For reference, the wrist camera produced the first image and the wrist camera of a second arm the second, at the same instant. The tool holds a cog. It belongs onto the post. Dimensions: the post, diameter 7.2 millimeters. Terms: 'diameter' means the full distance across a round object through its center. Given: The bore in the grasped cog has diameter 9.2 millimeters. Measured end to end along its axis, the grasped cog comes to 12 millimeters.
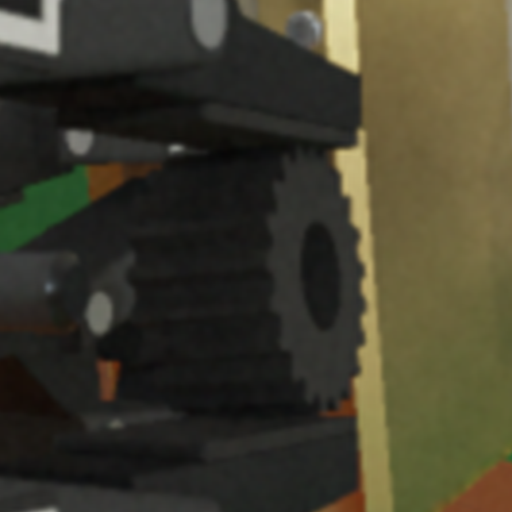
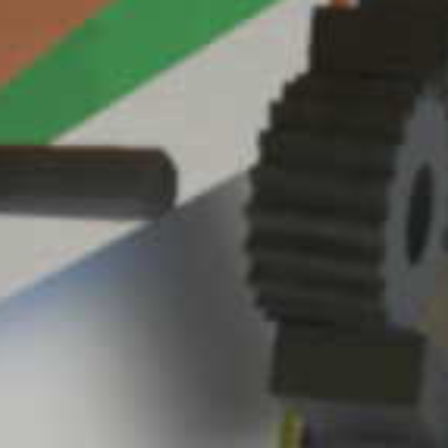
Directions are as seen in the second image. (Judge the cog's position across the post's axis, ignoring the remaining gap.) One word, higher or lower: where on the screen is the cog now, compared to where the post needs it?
lower

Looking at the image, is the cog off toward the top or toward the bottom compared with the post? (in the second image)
It's off toward the bottom of the image.

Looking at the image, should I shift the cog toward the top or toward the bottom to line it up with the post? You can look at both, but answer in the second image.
Shift it toward the top of the image.

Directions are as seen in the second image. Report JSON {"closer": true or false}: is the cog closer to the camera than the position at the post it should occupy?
{"closer": false}

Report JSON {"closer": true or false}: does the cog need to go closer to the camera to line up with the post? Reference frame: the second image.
{"closer": true}

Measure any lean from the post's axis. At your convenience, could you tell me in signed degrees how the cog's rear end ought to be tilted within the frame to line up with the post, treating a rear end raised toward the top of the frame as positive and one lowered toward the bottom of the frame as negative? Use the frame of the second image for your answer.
+5°

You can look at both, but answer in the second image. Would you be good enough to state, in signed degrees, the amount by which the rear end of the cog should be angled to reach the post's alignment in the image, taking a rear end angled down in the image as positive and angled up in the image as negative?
-5°
